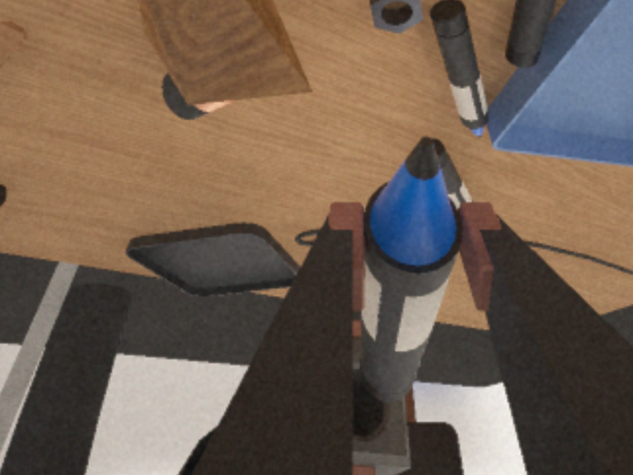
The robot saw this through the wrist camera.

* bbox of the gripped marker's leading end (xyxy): [362, 338, 412, 398]
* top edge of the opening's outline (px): (361, 367)
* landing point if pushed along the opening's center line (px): (363, 387)
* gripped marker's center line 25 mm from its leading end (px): (391, 344)
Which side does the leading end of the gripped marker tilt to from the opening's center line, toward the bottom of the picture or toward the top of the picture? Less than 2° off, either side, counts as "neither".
up
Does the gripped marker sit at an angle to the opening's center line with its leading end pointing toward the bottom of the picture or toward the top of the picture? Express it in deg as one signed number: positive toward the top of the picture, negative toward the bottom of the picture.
4
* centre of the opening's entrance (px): (362, 399)
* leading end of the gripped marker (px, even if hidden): (387, 367)
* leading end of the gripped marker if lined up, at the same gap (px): (387, 380)
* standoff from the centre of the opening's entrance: 22 mm
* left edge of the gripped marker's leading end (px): (362, 366)
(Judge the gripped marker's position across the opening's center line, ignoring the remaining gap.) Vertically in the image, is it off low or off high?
High
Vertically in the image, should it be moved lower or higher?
Lower
